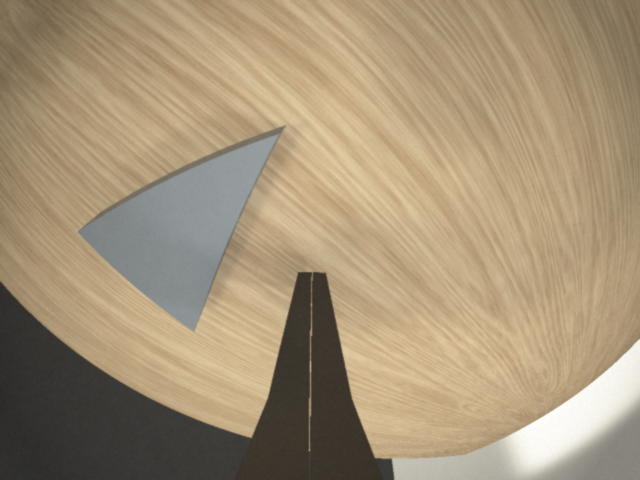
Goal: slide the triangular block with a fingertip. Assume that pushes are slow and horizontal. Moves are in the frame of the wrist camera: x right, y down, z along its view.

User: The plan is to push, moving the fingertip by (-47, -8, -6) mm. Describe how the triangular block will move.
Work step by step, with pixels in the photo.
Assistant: The push goes from (311, 285) to (182, 262).
In the photo, it goes mostly left.
The center of mass is at (171, 238). Projected to the push's height, it's at (174, 234).
The push's line passes below the center of mass.
Pushing left, below the center of mass, turns it clockwise.
Answer: It slides, and turns clockwise by about 15° (seen from above).

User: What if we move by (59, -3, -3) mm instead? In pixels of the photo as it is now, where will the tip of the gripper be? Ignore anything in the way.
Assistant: (466, 273)

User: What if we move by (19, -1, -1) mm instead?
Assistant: (366, 282)

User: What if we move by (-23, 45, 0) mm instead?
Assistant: (256, 390)
